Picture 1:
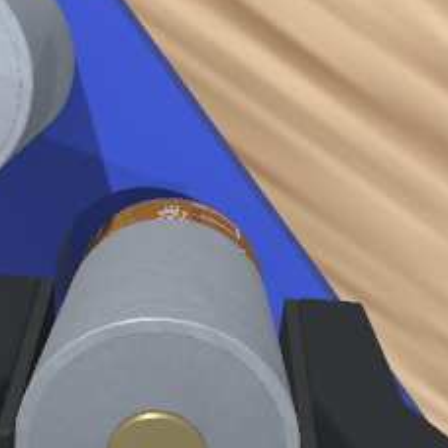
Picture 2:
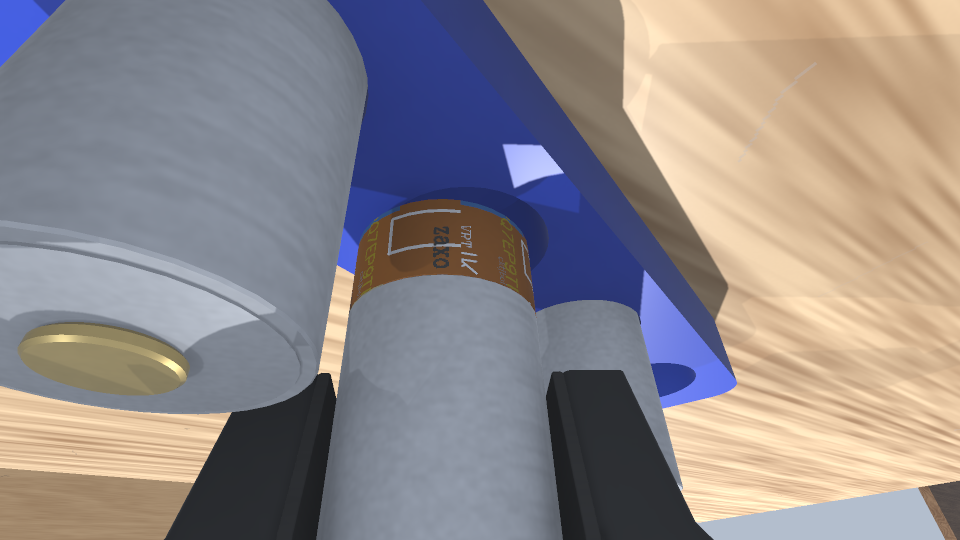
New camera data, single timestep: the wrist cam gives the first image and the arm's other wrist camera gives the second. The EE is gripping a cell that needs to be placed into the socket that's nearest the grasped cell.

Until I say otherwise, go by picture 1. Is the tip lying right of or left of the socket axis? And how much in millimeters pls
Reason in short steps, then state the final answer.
Tip at [170, 287], socket at [147, 277]
Gap along the axis ≈ 2.2 mm
Pushed straight in, it lands at [170, 282]
Its miss has a component of 23.3 px right
Scale that way ≈ 6.97 px/mm
Offset = 23.3 / 6.97 = 3.3 mm
So: right, 3.3 mm
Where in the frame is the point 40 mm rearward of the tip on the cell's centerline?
[160, 407]
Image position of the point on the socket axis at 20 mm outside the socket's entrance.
[139, 325]
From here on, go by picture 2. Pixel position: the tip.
[444, 255]
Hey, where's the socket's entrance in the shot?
[465, 246]
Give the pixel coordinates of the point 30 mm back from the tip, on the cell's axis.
[442, 457]
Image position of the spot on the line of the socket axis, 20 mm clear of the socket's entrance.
[467, 363]
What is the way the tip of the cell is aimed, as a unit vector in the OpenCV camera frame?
[-0.04, -0.82, 0.58]
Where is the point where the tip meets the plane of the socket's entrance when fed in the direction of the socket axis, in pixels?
[444, 244]
